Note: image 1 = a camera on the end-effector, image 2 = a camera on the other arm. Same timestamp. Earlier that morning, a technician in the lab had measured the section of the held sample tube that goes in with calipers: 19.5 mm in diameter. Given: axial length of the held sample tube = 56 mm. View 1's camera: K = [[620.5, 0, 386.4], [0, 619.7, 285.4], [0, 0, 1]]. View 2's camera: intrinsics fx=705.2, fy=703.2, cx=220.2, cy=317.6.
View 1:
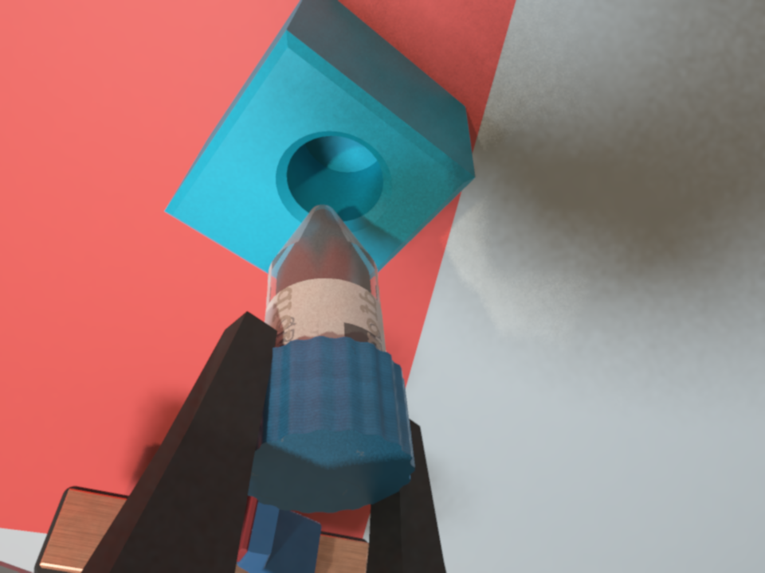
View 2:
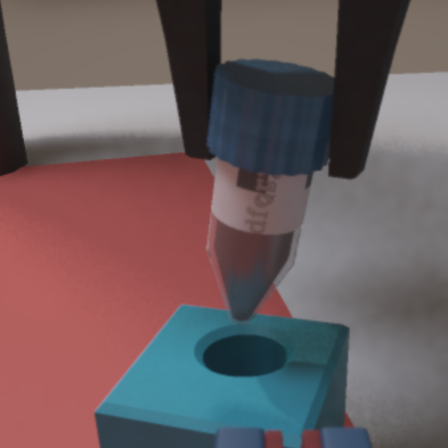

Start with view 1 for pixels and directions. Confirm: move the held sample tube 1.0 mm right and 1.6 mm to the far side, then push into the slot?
No. That move goes the wrong way. Swing the held sample tube's tail end 9° left and 6° to the near side, pivoting on its tip. Shift the held sample tube 1.0 mm right and 1.6 mm to the near side. Then push it straight in.

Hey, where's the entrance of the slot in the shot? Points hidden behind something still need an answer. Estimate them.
(333, 185)

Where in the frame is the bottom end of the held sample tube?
(322, 214)

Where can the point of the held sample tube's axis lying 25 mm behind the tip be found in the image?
(324, 308)

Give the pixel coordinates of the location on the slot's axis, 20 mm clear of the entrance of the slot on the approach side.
(322, 240)

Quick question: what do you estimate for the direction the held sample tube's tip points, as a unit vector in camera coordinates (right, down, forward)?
[-0.08, -0.72, 0.68]

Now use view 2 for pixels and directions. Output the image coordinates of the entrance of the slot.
(244, 348)

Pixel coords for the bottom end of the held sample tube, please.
(240, 319)

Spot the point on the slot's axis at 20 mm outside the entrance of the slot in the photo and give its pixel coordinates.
(242, 274)

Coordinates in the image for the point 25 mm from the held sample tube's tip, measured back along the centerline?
(256, 222)

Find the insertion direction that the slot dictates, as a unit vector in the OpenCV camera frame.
[0.04, 0.87, 0.49]

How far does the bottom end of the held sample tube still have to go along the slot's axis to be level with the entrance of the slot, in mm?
9.2 mm

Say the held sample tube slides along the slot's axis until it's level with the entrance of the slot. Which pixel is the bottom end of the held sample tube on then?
(241, 352)

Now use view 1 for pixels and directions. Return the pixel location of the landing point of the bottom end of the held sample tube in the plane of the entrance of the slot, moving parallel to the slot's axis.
(328, 190)

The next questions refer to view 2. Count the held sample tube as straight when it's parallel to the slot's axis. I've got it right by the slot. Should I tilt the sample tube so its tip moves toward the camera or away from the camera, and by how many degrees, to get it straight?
Tip toward the camera, 5°

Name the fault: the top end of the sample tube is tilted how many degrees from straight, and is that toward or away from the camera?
5 degrees toward the camera
